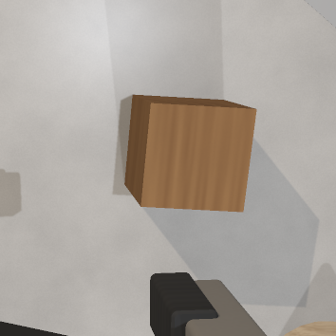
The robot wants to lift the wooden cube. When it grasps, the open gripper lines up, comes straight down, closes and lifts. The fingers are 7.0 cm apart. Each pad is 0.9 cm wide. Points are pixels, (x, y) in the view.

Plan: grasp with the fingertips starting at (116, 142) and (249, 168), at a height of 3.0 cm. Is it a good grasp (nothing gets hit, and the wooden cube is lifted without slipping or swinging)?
Yes
